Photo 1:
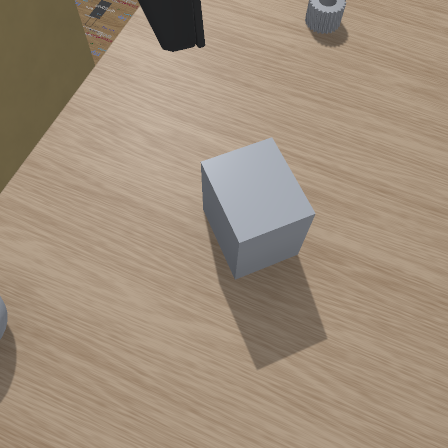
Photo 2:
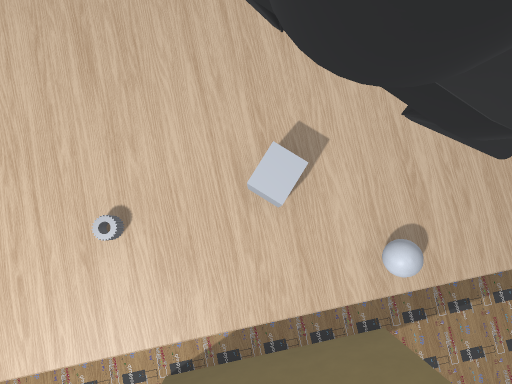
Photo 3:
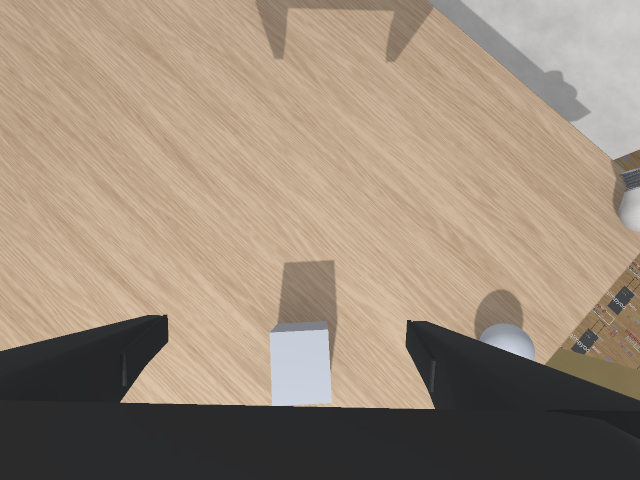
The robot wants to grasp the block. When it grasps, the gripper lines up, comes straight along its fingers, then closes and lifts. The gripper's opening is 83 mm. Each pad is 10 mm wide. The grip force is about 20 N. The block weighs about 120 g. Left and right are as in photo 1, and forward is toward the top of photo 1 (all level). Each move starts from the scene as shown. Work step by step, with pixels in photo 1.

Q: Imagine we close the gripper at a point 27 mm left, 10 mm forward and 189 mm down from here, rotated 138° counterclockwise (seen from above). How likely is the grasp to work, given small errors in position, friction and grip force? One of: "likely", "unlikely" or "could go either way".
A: Open fingertips: [167, 244] and [299, 299]
Their height above the table: 21 mm
Way in: clear.
The fingers overlap it by 4 mm from their tips.
They meet a corner or a slope.
That's too steep for friction to hold.
Answer: unlikely

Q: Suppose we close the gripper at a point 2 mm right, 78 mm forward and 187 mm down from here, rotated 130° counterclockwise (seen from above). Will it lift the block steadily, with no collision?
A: Open fingertips: [221, 140] and [336, 199]
Their height above the table: 23 mm
Way in: clear.
The fingers overlap it by 36 mm from their tips.
They meet a corner or a slope.
That's too steep for friction to hold.
Answer: No.

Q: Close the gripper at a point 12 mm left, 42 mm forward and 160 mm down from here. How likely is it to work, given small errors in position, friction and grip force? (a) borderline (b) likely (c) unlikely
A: Open fingertips: [188, 219] and [329, 177]
Their height above the table: 50 mm
Way in: clear.
The fingers overlap it by 9 mm from their tips.
Width at the pads: 44 mm
Once gripped, the pads press on it head-on.
Weight: about 120 g
Center of mass: [252, 211]
The pads can hold that.
Answer: b
